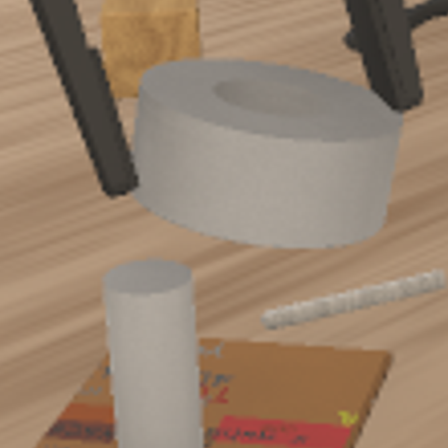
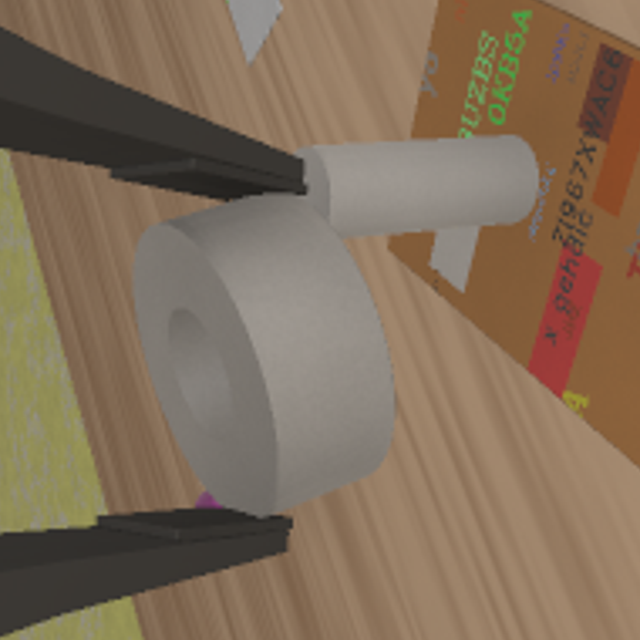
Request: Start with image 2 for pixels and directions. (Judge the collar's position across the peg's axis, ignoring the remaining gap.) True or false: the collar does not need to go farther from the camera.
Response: False
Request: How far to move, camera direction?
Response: 10 mm away from the camera.
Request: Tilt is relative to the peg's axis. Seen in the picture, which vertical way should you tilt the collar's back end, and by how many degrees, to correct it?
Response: Up, 11.0°
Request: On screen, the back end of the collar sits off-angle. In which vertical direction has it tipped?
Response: Down
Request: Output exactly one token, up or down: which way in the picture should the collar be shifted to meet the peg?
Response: up
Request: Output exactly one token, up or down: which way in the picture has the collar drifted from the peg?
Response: down
